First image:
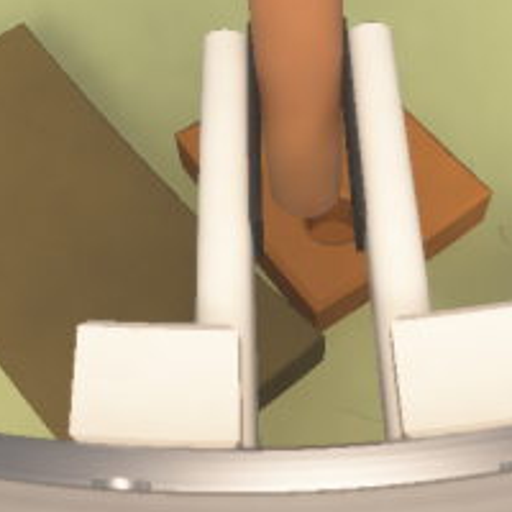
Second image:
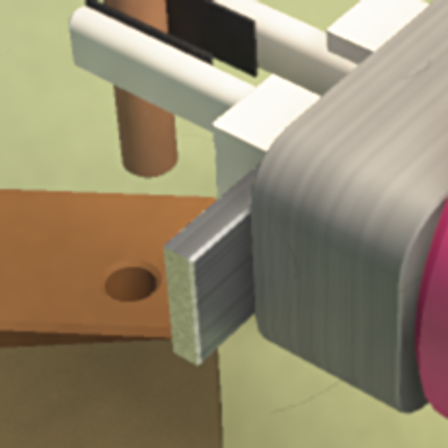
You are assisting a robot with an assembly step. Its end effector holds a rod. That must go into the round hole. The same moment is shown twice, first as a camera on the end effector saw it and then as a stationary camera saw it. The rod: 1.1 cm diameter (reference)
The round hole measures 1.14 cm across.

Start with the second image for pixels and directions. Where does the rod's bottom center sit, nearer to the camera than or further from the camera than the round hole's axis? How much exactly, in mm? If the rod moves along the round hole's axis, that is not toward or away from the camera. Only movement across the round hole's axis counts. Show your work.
The second image: bottom at (150, 161), round hole at (130, 280)
The first image: bottom at (305, 189), round hole at (334, 217)
Let g be the gap along the axis, d the offset away from the second image's camera, and s the offset to the right in the second image
s ≈ 6.4 mm
In the second image it looks 22.4 mm out along the axis: 0.74 g + 0.67 d - 0.01 s = 22.4
In the first image it looks -4.6 mm across the axis (right is positive): 0.63 d + 0.77 s = -4.6
Solving: g = 44.0 mm, d = -15.1 mm
Answer: Nearer, 15.1 mm

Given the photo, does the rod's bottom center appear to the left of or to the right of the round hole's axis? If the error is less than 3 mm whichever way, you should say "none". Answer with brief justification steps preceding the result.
Bottom at (150, 161), round hole at (130, 280)
Gap along the axis ≈ 43.7 mm
Pushed straight in, it lands at (165, 325)
Its miss has a component of 30.1 px to the right
Scale that way ≈ 4.68 px/mm
Offset = 30.1 / 4.68 = 6.4 mm
Answer: Right
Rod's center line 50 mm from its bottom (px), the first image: (295, 4)
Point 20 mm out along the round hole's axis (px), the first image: (336, 174)
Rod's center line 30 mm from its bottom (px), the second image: (137, 33)
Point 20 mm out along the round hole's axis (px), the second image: (122, 208)
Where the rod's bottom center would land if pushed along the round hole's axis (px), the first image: (306, 283)

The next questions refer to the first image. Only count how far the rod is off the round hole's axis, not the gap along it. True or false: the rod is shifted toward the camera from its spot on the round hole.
True

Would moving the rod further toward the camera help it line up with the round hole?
No
